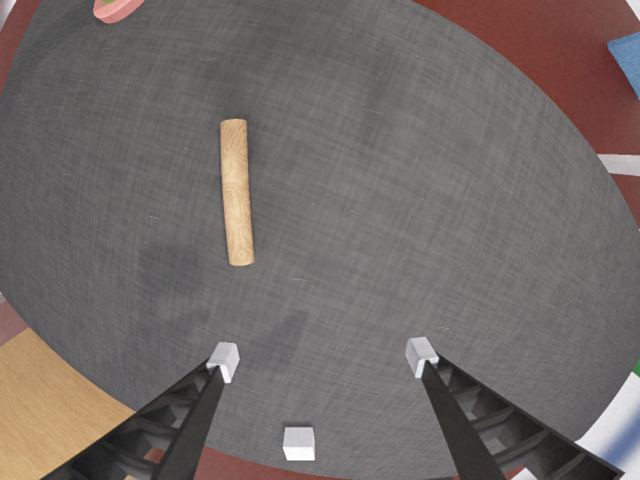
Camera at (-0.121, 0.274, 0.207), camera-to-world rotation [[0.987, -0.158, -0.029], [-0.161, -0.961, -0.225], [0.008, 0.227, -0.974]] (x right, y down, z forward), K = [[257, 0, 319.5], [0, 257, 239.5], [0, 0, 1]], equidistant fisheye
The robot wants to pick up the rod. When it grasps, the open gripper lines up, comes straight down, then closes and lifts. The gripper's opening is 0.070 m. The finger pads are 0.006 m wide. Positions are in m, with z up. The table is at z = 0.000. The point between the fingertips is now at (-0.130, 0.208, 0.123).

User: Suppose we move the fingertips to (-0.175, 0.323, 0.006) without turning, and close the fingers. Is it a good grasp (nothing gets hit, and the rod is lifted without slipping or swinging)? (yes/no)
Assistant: yes

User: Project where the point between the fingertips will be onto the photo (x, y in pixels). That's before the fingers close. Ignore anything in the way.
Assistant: (240, 134)

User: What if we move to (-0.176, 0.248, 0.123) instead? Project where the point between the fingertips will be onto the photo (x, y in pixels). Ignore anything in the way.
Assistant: (186, 278)

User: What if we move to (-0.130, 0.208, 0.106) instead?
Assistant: (321, 330)

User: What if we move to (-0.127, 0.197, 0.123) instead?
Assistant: (334, 371)

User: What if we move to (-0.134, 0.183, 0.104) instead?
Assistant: (321, 367)

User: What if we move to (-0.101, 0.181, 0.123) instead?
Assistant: (394, 385)

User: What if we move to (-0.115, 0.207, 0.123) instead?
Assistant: (358, 350)

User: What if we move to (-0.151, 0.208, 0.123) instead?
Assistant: (271, 358)
